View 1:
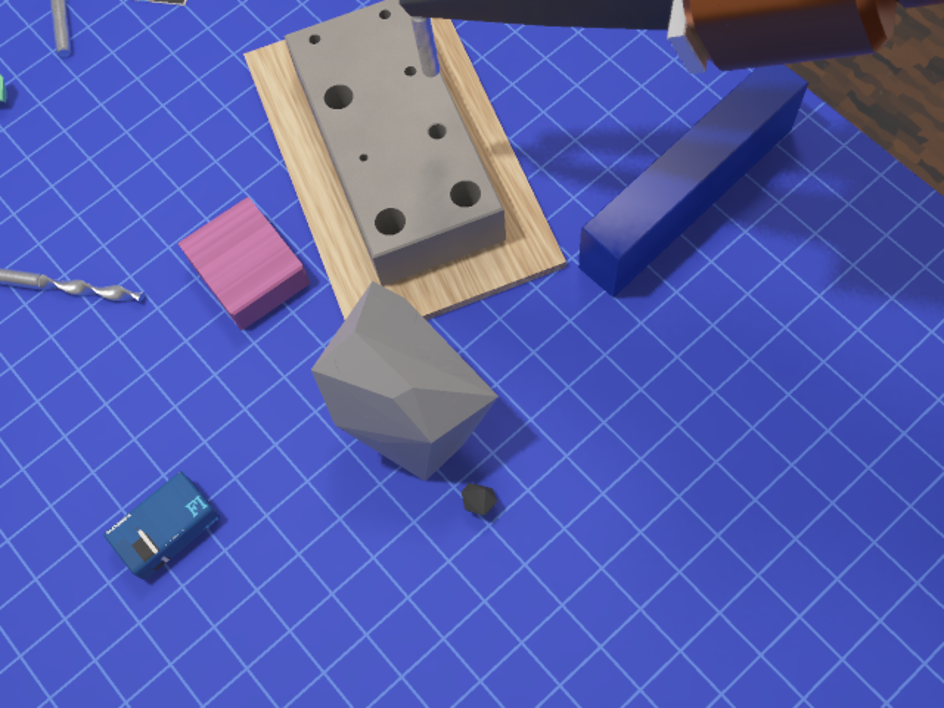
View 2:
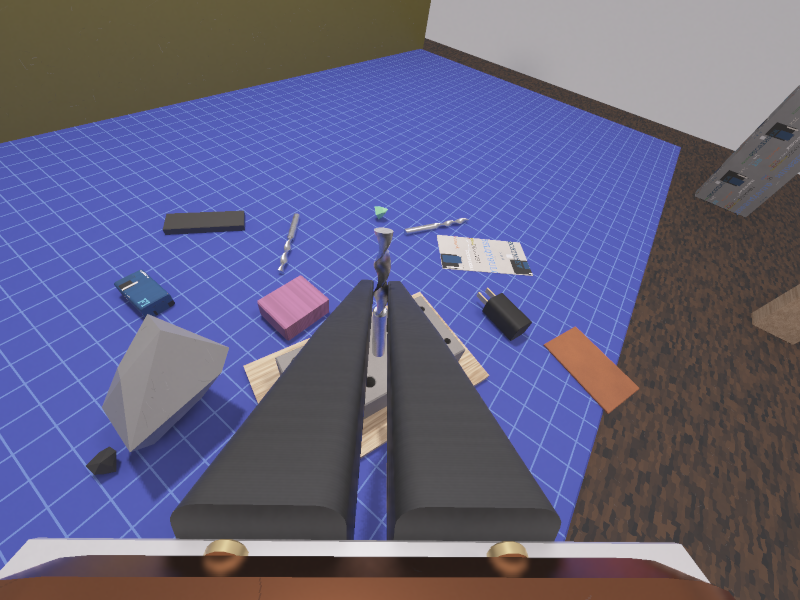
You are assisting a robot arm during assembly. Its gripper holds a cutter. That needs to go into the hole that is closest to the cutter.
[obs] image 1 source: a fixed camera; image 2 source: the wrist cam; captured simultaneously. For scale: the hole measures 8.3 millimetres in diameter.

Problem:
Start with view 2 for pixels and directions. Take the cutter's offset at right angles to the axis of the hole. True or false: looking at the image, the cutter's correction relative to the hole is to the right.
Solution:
False
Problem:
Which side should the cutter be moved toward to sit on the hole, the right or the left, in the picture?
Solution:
left
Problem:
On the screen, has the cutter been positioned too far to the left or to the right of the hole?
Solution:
It has been positioned too far to the right.
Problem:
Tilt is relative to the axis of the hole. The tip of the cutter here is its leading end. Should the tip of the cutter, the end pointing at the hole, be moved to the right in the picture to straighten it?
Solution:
No
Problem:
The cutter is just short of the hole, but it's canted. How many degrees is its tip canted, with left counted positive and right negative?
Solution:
-5°
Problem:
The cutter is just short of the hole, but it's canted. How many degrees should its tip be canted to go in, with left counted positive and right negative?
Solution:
+5°
